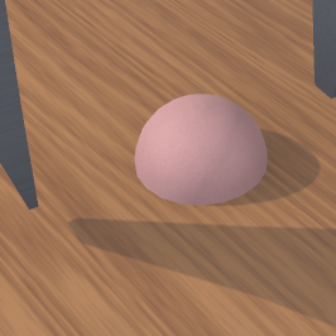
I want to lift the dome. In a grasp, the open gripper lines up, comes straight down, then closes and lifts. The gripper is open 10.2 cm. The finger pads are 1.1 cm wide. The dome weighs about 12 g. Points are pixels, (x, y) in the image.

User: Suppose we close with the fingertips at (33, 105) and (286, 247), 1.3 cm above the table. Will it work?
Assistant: No
